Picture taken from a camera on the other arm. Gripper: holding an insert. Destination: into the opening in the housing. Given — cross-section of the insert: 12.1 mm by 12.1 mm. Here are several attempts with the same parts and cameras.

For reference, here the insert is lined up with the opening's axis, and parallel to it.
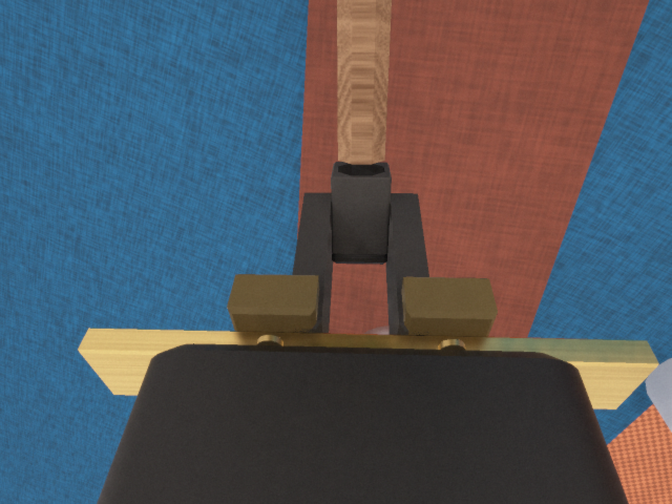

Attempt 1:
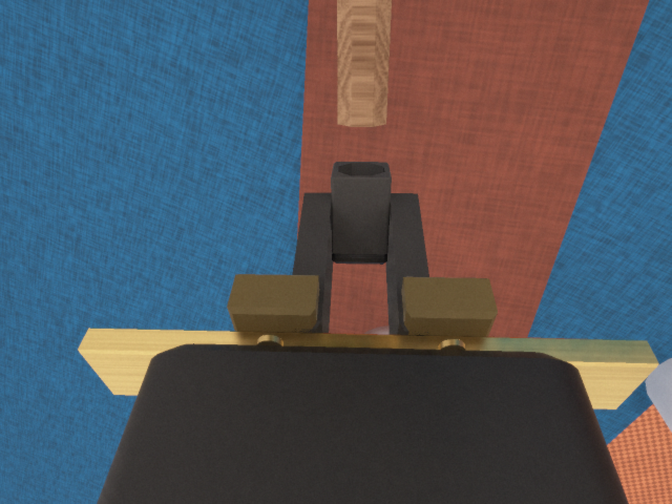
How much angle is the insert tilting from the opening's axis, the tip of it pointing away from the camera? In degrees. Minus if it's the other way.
0
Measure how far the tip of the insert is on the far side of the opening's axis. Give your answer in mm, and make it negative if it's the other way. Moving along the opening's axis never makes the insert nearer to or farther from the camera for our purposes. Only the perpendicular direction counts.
0.0
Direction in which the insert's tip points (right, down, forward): [0.01, 0.89, 0.45]
